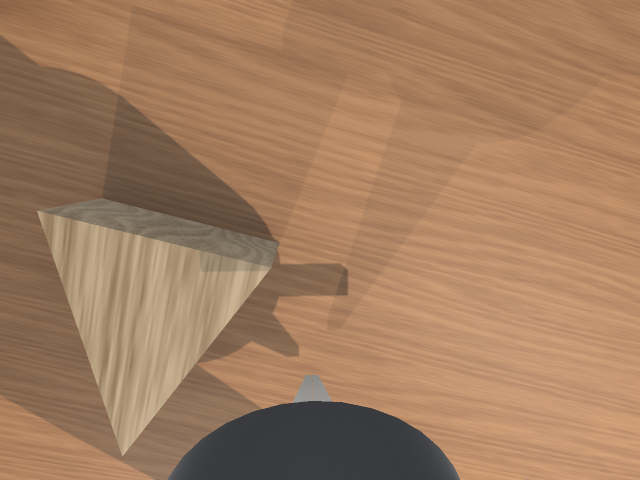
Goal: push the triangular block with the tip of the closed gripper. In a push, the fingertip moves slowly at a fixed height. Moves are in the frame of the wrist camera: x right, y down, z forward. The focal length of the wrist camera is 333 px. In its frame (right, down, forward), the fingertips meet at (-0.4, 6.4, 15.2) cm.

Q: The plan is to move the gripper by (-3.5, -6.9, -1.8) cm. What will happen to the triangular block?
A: It slides, and turns counterclockwise by about 35° (seen from above).

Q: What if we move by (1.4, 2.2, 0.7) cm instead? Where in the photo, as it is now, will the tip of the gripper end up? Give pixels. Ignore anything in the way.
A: (340, 418)
